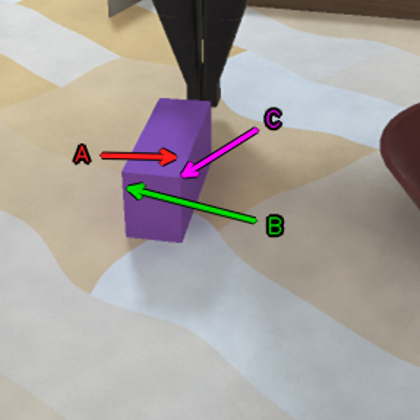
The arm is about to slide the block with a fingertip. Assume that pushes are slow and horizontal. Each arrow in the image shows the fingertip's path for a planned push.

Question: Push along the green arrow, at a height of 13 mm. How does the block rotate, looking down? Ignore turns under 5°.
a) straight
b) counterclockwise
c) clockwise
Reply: c
